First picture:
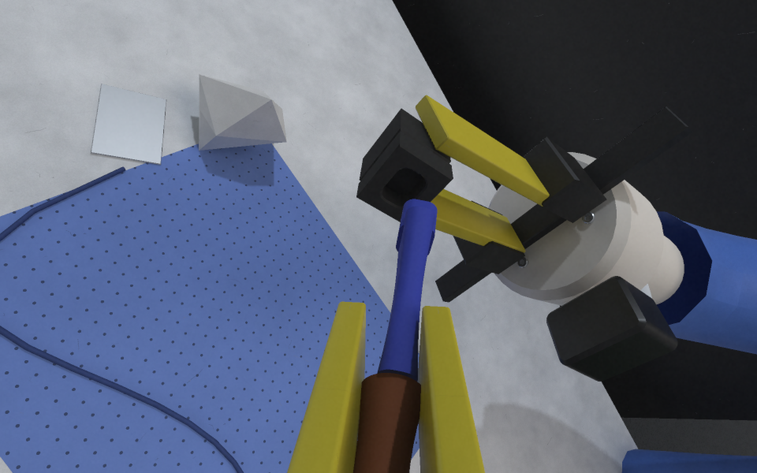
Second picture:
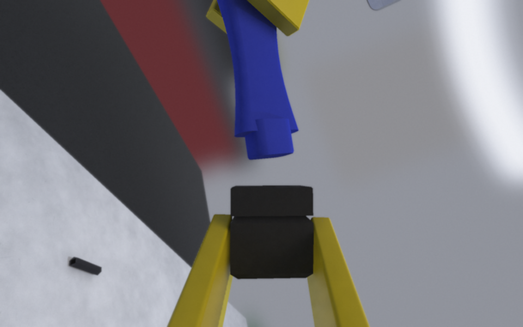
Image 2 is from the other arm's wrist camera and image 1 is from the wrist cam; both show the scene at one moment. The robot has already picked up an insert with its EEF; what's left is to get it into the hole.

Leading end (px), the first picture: (418, 215)
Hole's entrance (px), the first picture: (403, 189)
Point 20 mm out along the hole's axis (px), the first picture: (402, 235)
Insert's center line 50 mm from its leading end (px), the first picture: (391, 397)
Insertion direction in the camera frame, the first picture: [0.06, -0.66, 0.75]
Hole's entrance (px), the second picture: (269, 186)
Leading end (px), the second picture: (271, 156)
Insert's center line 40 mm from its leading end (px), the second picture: (250, 20)
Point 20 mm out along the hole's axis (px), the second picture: (269, 118)
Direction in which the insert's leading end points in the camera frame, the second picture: [0.15, 0.98, -0.09]
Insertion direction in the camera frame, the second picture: [0.00, 1.00, -0.06]
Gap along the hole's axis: 8.3 mm
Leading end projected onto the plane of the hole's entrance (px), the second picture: (271, 186)
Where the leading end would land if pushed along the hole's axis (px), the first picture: (418, 197)
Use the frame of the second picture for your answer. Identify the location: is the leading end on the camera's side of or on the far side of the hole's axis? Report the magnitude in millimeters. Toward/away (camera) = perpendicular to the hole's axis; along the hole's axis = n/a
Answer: Camera's side, 5.1 mm
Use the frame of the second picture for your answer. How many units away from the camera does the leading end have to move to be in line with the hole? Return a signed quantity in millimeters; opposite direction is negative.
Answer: 5.1
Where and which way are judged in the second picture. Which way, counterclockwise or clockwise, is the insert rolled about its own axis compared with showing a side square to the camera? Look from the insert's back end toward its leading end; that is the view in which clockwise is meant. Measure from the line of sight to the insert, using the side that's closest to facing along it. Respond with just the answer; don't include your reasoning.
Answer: Counterclockwise
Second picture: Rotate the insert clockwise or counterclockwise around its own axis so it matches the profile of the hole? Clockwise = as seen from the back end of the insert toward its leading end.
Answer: Clockwise
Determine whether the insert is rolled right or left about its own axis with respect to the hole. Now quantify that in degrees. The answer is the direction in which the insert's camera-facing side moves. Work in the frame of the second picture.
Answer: Right, 28°
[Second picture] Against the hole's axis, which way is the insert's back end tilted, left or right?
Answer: Left
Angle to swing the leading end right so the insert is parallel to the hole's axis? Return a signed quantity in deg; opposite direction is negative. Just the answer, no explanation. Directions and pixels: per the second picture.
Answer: -8
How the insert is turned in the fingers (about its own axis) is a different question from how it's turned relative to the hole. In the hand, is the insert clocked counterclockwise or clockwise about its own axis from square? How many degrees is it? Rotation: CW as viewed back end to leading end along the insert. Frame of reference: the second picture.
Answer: Clockwise, 6°
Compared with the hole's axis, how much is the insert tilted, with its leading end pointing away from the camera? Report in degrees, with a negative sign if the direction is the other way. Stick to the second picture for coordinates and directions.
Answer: -1
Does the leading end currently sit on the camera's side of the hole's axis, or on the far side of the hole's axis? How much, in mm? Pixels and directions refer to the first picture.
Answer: Far side, 3.0 mm
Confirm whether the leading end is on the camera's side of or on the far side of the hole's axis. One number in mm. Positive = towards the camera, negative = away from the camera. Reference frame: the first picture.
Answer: -3.0
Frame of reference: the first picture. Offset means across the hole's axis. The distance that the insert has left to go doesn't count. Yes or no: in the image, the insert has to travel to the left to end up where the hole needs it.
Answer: Yes
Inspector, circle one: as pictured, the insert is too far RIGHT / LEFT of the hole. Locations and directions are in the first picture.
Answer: Right
